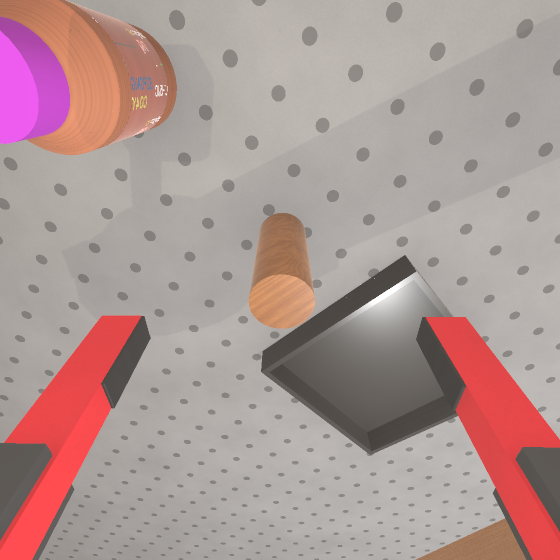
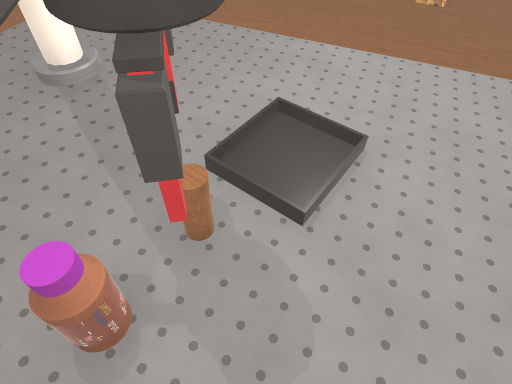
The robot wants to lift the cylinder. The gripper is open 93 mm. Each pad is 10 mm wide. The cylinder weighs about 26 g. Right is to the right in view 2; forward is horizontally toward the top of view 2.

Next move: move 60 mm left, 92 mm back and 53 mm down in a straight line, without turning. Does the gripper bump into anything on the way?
No
